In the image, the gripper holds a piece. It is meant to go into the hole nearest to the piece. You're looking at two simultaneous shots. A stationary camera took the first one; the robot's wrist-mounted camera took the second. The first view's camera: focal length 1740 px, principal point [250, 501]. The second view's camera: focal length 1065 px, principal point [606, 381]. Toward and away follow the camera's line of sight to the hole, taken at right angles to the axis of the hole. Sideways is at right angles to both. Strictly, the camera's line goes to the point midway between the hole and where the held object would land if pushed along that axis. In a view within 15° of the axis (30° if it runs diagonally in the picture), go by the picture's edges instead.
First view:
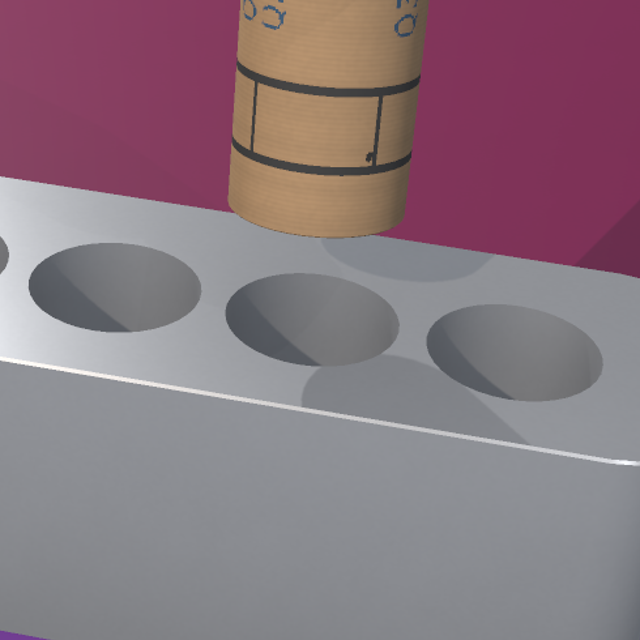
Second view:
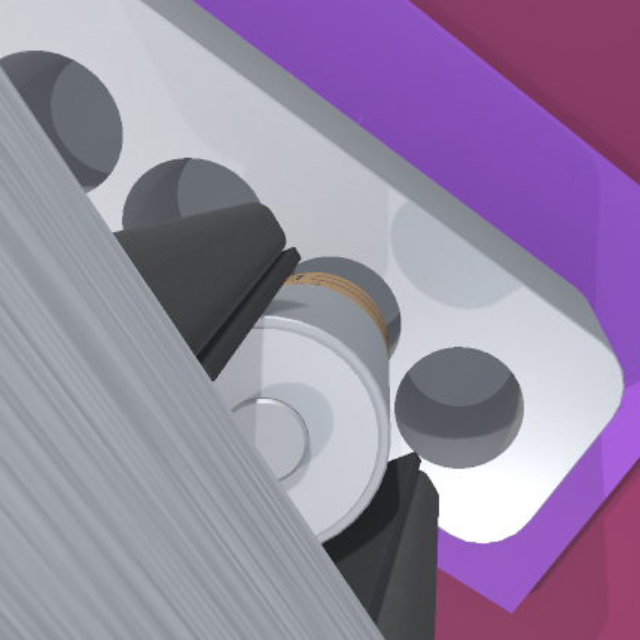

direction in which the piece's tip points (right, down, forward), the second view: [-0.20, -0.15, 0.97]
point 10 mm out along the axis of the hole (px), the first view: [320, 247]
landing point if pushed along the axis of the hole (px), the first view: [304, 316]
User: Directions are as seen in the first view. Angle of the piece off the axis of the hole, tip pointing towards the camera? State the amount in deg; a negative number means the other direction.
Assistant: 9.2
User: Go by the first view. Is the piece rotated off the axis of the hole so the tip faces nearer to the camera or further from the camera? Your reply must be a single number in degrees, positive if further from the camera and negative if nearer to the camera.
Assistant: -9.2
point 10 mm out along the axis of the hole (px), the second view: [326, 338]
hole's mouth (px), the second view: [333, 322]
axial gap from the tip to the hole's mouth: 15.0 mm
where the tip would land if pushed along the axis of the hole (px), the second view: [328, 319]
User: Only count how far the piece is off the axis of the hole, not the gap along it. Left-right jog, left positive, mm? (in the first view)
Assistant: -1.0 mm
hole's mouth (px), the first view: [312, 318]
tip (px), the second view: [316, 343]
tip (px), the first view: [316, 209]
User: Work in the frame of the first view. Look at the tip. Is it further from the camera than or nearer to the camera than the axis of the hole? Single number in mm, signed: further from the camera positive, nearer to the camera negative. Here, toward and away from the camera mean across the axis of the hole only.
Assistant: 0.1
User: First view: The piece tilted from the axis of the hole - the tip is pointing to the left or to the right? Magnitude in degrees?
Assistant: 0.9° right
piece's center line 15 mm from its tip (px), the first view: [327, 84]
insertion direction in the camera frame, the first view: [-0.07, 0.79, 0.61]
